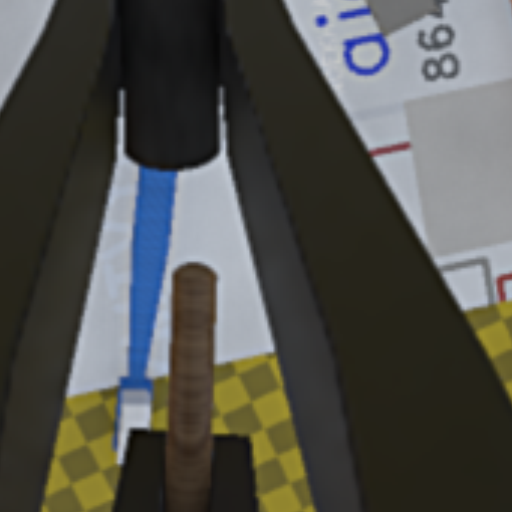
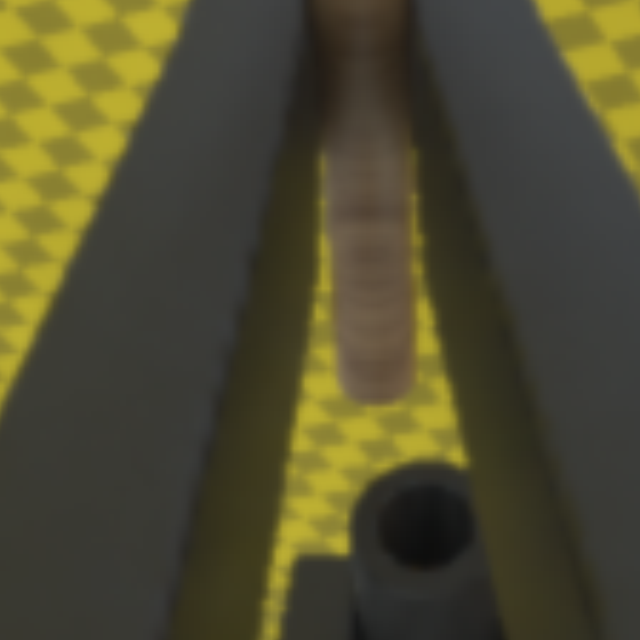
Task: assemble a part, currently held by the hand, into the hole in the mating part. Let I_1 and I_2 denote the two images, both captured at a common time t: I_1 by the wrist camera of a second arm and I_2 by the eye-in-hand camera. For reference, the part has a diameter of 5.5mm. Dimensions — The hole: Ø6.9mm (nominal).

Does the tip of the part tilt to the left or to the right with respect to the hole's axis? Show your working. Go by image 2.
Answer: Tip at [377, 377]
30 mm back along its center line: [364, 91]
If it were straight, that would be at [338, 82]
The difference has a component of 23.9 px to the right
At about 16.93 px/mm, that's 23.9 / 16.93 = 1.4 mm
Its tail end leans asin(1.4 / 30) = 3° that way, so its tip points to the left
So: Left

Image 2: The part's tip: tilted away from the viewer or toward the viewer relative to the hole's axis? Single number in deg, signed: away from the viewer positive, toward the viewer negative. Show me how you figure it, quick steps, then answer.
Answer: Tip at [377, 377]
30 mm back along its center line: [364, 91]
If it were straight, that would be at [338, 82]
The difference has a component of 11.8 px toward the viewer
At about 12.79 px/mm, that's 11.8 / 12.79 = 0.9 mm
Its tail end leans asin(0.9 / 30) = 2° that way, so its tip points away from the viewer
So: 2

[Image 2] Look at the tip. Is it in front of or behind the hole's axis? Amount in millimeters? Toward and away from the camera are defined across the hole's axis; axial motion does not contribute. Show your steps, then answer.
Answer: Image 2: tip at [377, 377], hole at [425, 524]
Image 1: tip at [194, 270], hole at [172, 152]
Let g be the gap along the axis, d the offset away from image 2's camera, and s the offset to the right in image 2
s ≈ -2.1 mm
In image 2 it looks 9.8 mm out along the axis: 0.52 g + 0.85 d + 0.01 s = 9.8
In image 1 it looks 13.7 mm out along the axis: 0.92 g - 0.4 d - 0.05 s = 13.7
Solving: g = 15.6 mm, d = 2.0 mm
So: Behind, 2.0 mm
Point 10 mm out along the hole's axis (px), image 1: [174, 232]
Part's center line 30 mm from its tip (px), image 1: [187, 498]
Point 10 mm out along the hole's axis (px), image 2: [416, 445]
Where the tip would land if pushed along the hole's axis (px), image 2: [393, 504]
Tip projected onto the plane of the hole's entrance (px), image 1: [192, 146]
